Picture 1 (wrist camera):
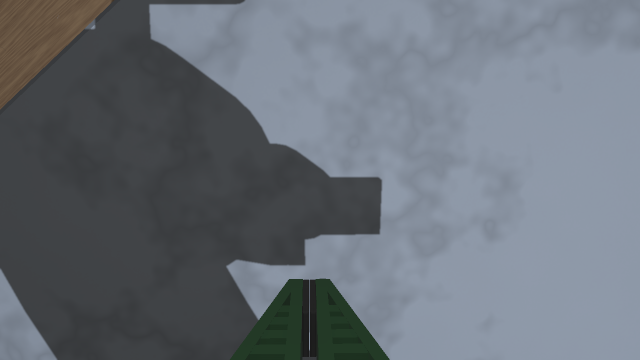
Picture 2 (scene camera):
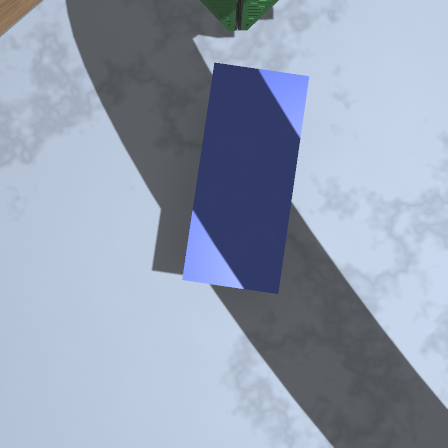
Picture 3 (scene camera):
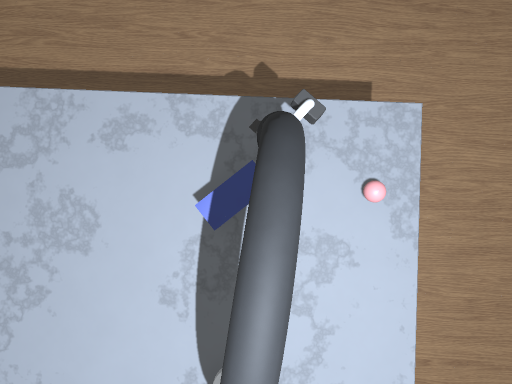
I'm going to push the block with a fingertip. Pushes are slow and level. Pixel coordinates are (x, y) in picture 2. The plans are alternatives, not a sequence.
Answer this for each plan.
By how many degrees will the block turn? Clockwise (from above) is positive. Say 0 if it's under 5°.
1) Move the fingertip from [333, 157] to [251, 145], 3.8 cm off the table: -33
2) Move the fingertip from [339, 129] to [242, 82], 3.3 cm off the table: -37
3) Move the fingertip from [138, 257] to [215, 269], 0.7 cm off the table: -28
